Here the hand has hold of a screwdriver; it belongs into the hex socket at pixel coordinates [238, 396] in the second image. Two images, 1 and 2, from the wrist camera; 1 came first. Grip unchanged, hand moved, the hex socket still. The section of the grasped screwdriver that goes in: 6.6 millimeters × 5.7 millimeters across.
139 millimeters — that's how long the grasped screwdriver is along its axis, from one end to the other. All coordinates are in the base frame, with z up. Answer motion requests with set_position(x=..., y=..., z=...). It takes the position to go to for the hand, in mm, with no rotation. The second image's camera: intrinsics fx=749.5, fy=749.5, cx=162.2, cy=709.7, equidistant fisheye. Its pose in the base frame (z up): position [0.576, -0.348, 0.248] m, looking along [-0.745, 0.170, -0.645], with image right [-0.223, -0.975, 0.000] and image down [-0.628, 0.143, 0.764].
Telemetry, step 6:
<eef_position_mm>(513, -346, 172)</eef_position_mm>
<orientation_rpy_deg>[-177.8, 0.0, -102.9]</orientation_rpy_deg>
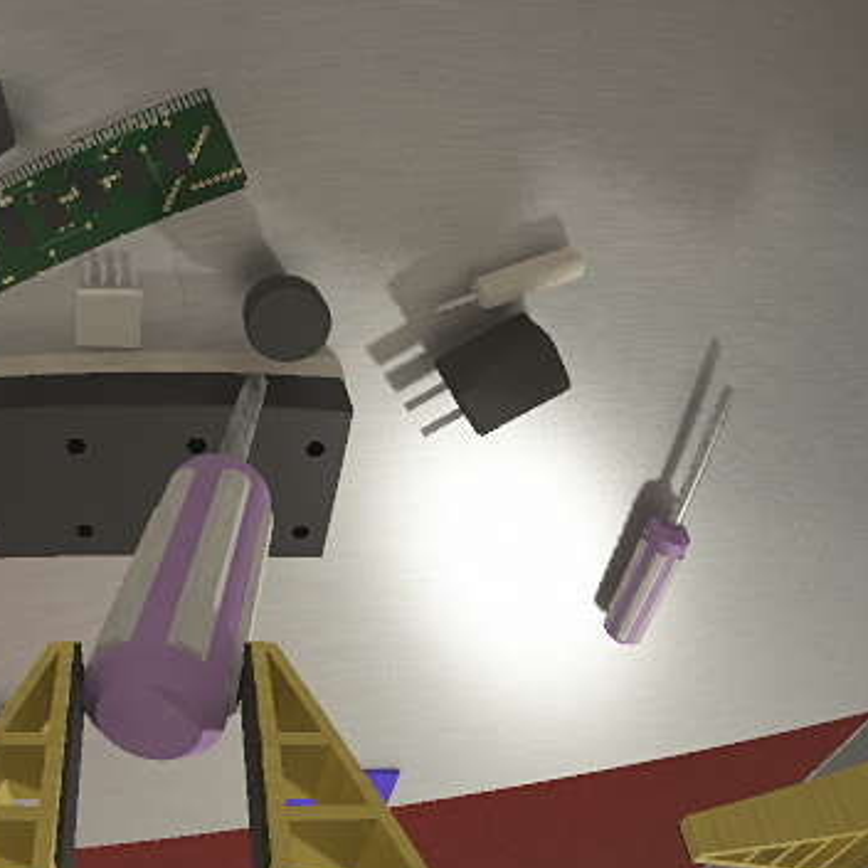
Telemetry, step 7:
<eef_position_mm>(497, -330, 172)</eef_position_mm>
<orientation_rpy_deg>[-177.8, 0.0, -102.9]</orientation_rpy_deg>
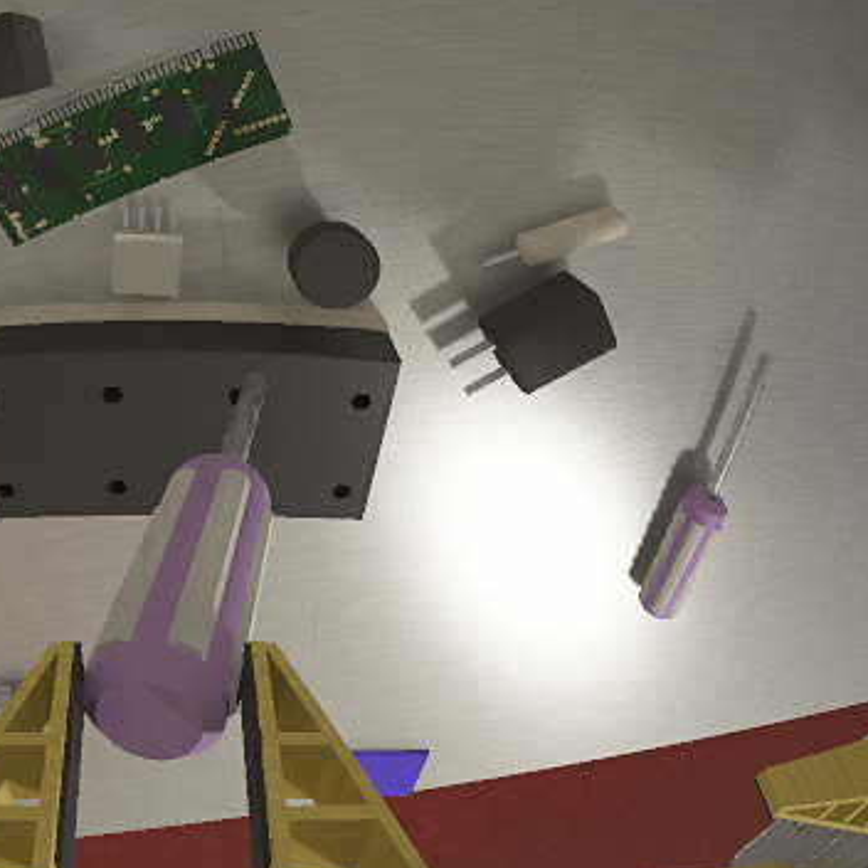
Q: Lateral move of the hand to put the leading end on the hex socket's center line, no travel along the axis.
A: set_position(x=485, y=-324, z=170)
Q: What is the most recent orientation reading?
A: [-177.8, 0.0, -102.9]
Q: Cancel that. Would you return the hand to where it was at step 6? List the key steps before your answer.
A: Now at (497, -330, 172)
Move by (16, -16, 0)
x: 497 + 16 = 513
y: -330 - 16 = -346
z: 172 + 0 = 172
=> set_position(x=513, y=-346, z=172)
